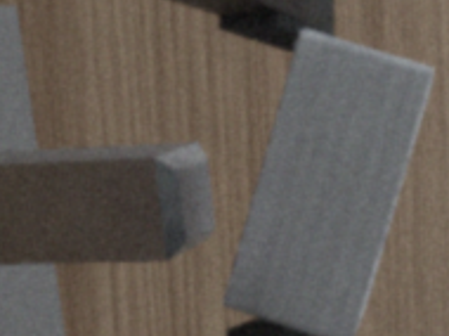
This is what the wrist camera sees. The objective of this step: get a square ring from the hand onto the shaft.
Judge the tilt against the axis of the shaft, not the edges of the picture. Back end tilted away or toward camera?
away
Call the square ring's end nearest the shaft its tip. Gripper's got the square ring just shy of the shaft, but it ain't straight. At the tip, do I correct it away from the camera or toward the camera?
Away
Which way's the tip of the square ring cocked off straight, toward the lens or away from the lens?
Toward
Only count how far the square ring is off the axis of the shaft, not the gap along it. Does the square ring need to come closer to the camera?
No.
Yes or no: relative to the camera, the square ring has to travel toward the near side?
No
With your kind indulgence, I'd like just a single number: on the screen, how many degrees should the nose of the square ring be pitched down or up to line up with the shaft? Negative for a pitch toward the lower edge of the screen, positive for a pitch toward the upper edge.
-19°
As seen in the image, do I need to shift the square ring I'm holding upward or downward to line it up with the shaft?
downward
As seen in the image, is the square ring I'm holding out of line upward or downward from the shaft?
upward
